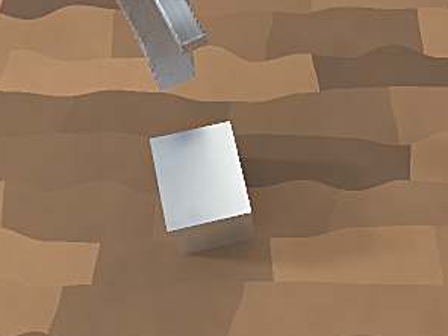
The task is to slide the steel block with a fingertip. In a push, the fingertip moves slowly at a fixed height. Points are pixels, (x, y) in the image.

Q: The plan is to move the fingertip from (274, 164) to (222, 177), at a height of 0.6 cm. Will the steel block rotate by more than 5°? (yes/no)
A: yes
